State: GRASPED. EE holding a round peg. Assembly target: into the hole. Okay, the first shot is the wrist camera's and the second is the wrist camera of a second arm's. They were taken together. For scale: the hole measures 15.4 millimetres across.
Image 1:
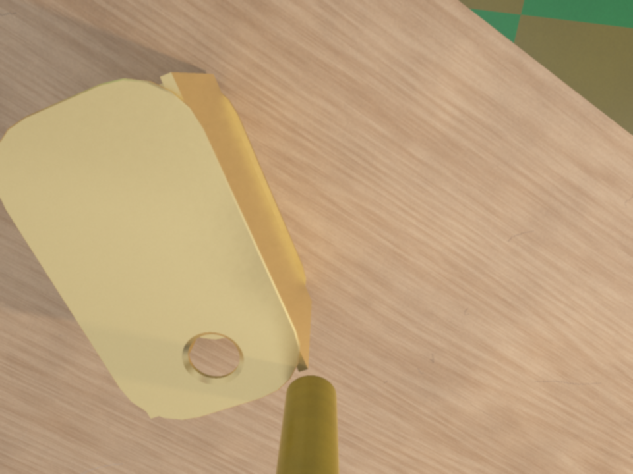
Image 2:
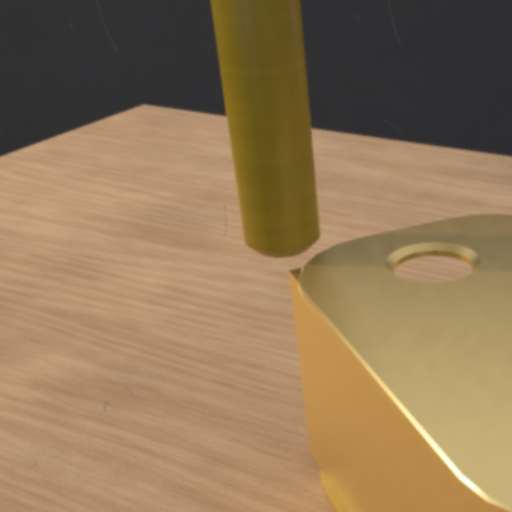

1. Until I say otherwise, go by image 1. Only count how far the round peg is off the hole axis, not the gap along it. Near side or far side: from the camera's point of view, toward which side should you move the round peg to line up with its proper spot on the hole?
Near side

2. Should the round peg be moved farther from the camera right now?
No

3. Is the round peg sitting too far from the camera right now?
Yes

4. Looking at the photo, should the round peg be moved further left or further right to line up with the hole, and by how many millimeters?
Further left, 31 mm
